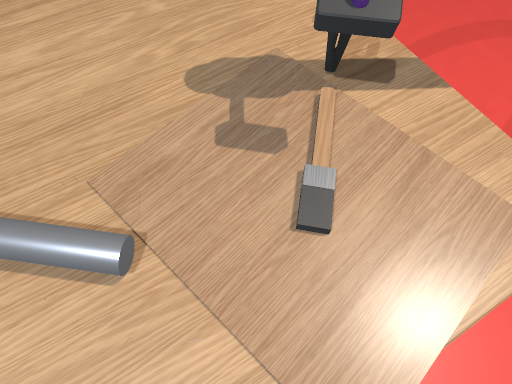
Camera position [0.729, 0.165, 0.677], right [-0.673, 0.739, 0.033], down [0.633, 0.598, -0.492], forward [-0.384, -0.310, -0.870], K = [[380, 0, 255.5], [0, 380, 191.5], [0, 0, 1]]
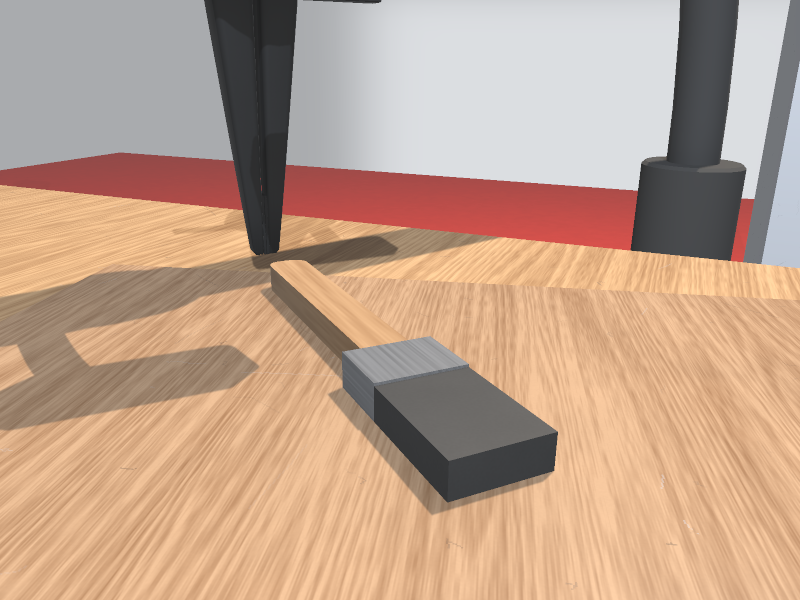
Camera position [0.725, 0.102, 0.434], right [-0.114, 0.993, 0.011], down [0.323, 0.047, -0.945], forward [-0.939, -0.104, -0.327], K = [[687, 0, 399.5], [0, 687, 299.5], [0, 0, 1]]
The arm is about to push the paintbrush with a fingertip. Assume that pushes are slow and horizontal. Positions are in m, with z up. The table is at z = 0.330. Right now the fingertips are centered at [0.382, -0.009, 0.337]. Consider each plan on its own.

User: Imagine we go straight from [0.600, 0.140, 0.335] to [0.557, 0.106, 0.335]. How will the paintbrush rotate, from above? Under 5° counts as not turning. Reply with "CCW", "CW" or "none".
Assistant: none

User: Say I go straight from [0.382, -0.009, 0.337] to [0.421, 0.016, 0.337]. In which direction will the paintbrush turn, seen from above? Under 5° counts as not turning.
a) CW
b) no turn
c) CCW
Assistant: b

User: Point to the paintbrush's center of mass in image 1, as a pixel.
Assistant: [320, 162]
